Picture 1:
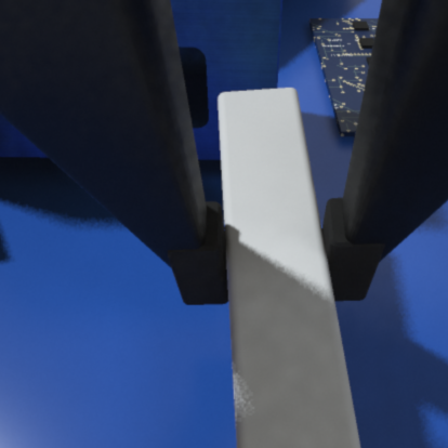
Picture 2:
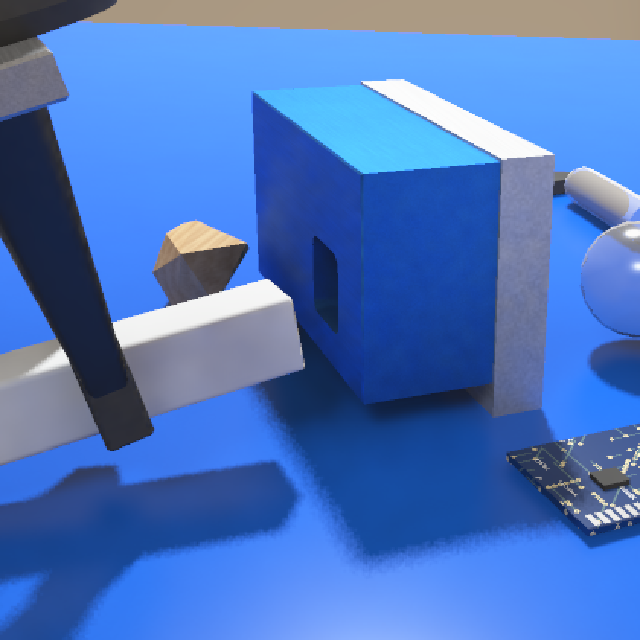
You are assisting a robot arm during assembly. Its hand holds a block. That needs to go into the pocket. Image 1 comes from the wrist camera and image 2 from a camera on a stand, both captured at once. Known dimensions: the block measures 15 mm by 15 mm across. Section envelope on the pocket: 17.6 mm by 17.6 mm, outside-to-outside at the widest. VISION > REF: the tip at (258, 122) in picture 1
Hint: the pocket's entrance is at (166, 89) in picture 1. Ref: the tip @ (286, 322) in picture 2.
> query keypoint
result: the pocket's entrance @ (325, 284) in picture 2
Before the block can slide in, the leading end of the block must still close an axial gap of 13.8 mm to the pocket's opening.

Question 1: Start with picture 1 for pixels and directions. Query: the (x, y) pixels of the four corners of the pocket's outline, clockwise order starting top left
(117, 45), (205, 47), (209, 128), (132, 127)

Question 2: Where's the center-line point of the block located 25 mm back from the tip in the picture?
(268, 218)

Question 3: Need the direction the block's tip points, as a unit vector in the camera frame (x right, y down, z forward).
[-0.07, -0.86, 0.50]

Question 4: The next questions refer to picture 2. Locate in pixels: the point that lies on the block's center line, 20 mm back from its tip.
(184, 353)

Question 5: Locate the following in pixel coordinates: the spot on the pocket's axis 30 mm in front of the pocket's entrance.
(181, 301)

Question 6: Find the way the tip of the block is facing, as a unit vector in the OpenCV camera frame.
[0.88, -0.27, 0.40]

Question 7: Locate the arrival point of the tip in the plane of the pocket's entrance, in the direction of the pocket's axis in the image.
(354, 313)

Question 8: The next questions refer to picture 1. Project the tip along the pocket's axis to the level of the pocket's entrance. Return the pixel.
(257, 88)

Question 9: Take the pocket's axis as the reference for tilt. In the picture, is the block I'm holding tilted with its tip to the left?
Yes

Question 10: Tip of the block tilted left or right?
Left

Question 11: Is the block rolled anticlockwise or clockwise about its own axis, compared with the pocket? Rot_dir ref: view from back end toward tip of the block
anticlockwise

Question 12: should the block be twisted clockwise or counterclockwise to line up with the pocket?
clockwise

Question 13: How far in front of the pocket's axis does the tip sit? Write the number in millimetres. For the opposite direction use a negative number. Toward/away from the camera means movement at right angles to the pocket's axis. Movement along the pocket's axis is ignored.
3.1

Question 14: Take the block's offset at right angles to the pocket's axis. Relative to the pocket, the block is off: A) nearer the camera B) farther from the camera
A

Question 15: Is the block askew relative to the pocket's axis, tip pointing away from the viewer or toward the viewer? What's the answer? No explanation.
toward

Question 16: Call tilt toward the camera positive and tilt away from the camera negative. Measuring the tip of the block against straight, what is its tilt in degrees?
+8°

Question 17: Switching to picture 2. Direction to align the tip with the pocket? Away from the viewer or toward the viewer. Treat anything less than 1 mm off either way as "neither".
away

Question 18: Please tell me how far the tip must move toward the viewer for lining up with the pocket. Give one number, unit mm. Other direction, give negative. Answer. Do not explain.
-18.3
